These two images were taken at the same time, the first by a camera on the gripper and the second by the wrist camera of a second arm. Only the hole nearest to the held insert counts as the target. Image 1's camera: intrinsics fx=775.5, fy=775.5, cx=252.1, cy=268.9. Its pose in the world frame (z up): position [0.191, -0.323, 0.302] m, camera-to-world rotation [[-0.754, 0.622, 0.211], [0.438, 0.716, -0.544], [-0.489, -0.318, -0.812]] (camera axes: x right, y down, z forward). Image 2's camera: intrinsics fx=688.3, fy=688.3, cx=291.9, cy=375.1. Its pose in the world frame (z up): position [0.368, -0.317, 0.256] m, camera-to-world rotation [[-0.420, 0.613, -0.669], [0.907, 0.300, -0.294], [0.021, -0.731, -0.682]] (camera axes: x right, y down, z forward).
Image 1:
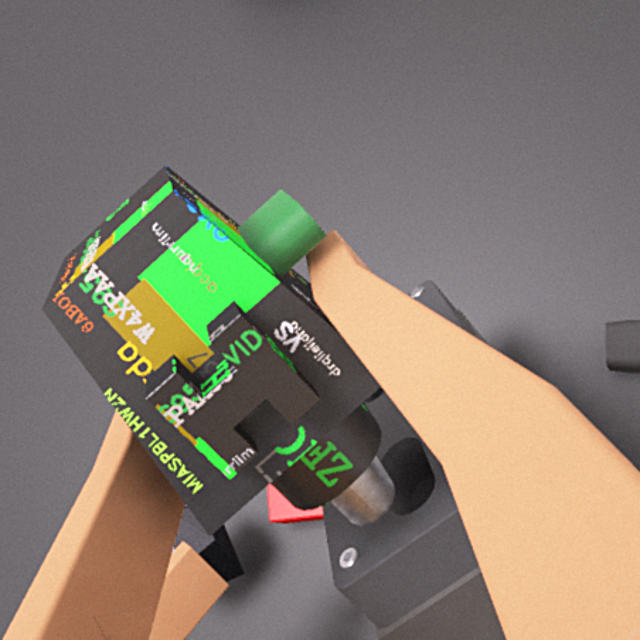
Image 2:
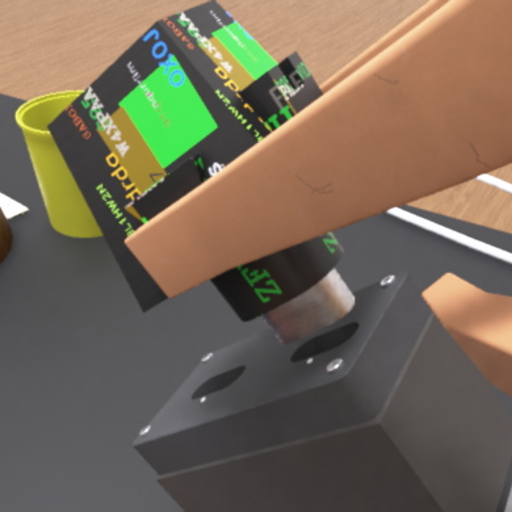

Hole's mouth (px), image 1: (405, 474)
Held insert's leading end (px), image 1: (364, 487)
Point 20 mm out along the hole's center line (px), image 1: (349, 414)
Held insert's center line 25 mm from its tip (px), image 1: (288, 409)
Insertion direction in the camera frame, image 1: [0.66, 0.71, 0.27]
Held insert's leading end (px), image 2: (318, 322)
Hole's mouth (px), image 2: (323, 342)
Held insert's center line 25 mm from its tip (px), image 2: (262, 244)
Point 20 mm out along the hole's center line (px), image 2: (282, 286)
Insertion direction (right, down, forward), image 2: [0.57, 0.75, 0.33]
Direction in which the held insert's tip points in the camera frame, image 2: [0.57, 0.75, 0.33]
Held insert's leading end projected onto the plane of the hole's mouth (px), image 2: (336, 347)
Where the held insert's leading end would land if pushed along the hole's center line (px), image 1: (390, 513)
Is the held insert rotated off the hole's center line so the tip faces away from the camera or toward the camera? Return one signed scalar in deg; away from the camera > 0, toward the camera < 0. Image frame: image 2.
0
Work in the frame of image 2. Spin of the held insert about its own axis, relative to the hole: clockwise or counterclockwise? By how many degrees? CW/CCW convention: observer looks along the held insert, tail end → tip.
9° counterclockwise
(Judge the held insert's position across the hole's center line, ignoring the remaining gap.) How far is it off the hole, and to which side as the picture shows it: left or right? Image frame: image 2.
2.1 mm to the right
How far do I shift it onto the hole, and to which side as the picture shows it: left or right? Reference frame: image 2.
2.1 mm to the left
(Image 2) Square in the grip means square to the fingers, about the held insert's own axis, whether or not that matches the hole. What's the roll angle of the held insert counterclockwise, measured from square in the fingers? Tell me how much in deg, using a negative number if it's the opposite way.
10
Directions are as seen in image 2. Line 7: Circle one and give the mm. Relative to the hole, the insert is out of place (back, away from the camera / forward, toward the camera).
Forward, toward the camera, 10.1 mm
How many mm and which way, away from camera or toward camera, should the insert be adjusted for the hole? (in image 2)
10.1 mm away from the camera.
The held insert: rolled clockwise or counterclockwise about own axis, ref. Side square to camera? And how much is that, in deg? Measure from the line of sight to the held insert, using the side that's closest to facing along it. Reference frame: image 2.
31° clockwise
